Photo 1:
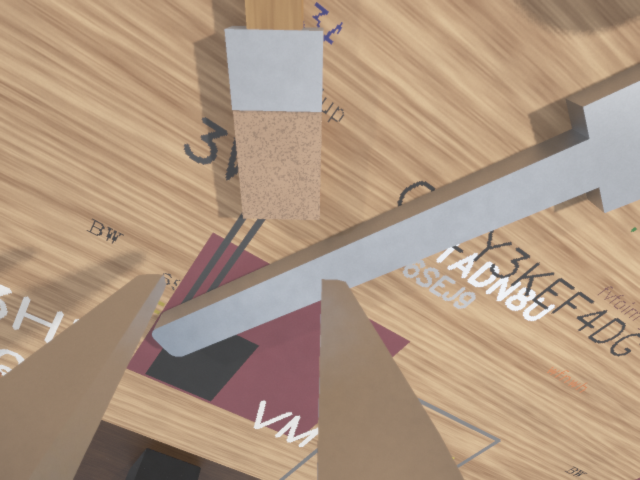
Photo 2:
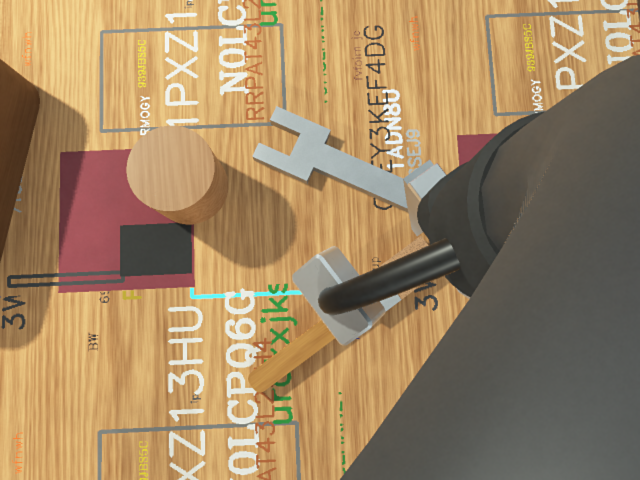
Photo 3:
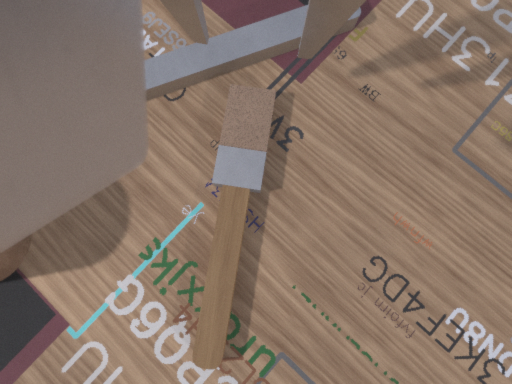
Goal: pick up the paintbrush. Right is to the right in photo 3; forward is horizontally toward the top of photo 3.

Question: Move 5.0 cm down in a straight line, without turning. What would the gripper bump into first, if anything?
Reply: Nothing
